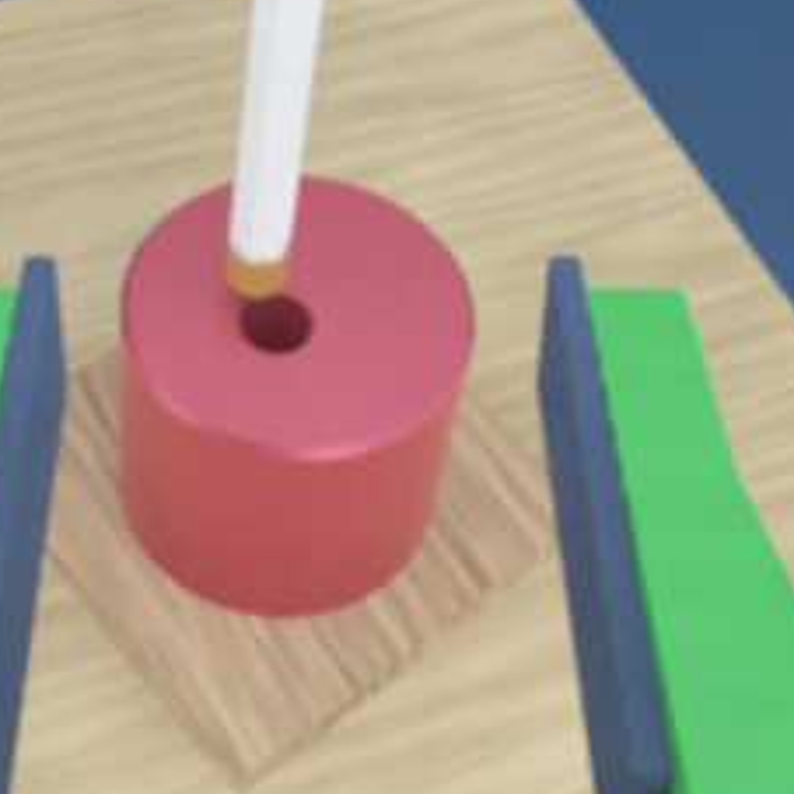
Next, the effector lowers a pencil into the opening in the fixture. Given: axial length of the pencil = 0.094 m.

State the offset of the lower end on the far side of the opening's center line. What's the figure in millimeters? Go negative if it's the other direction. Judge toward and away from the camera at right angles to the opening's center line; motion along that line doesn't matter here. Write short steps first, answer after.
Lower end at [255, 277], opening at [276, 323]
Gap along the axis ≈ 1.6 mm
Pushed straight in, it lands at [254, 283]
Its miss has a component of 37.3 px away from the camera
Scale that way ≈ 5.12 px/mm
Offset = 37.3 / 5.12 = 7.3 mm
Final answer: 7.3

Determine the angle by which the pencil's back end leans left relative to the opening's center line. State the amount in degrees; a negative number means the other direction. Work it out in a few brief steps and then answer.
Lower end at [255, 277]
50 mm back along its center line: [282, 51]
If it were straight, that would be at [277, 51]
The difference has a component of 4.7 px right
At about 7.3 px/mm, that's 4.7 / 7.3 = 0.6 mm
Its back end leans asin(0.6 / 50) = 1° that way, so its lower end points left
Final answer: -1

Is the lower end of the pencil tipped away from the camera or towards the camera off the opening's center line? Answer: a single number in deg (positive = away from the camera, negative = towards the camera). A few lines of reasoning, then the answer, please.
If it were straight, the pencil would be seen about 38° from end-on
It's seen about 38° from end-on
Its back end leans 38 - 38 = 0°
Final answer: 0
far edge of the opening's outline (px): [279, 293]
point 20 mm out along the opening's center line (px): [285, 241]
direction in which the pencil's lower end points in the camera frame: [-0.09, 0.69, 0.72]
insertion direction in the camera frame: [-0.08, 0.69, 0.72]
